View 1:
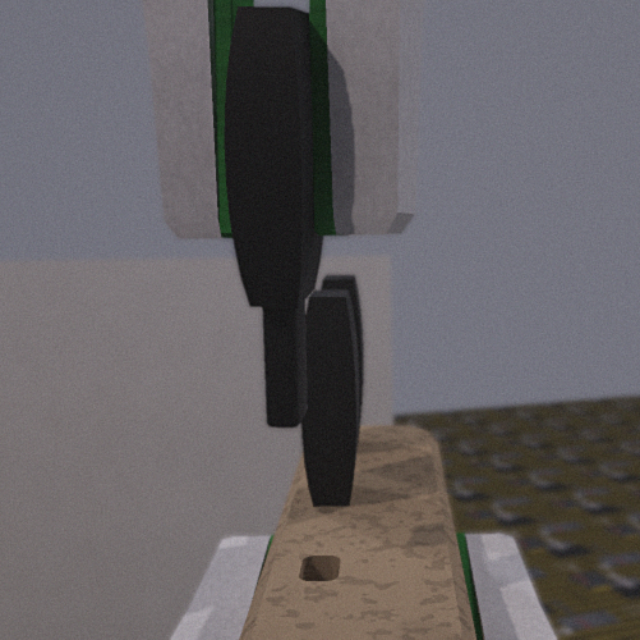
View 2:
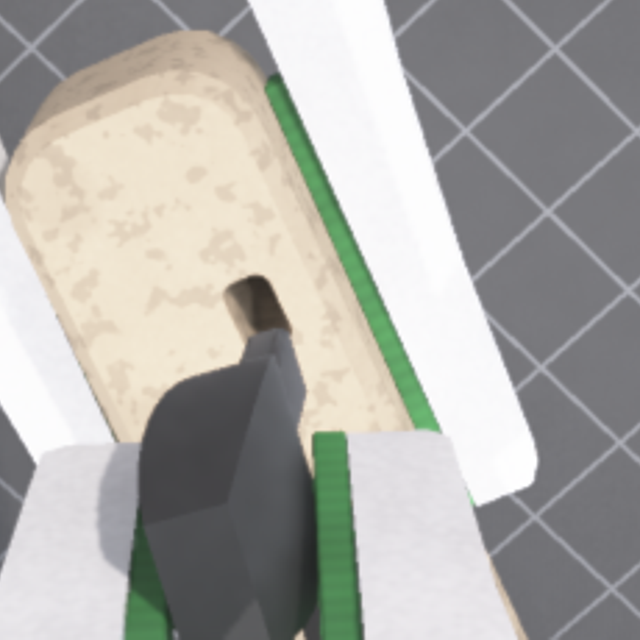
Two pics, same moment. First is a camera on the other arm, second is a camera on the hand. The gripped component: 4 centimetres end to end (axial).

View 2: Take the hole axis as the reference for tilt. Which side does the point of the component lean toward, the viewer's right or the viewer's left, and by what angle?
The viewer's right, 4°
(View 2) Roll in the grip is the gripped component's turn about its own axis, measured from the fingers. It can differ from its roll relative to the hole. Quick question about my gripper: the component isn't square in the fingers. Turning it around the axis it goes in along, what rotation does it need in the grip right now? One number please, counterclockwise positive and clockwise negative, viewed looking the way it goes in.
-15°
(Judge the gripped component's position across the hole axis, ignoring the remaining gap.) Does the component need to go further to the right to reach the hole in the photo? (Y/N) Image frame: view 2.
N
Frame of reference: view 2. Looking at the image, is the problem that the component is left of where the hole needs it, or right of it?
It's right of it.
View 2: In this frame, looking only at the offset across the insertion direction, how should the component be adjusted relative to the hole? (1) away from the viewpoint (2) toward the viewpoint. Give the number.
1
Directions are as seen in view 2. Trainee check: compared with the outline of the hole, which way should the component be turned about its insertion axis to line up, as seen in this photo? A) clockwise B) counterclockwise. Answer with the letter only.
B
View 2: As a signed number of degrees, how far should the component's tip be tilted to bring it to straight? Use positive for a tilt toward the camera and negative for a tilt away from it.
+6°
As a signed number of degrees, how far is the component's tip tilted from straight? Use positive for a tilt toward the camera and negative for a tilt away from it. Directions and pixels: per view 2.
-6°
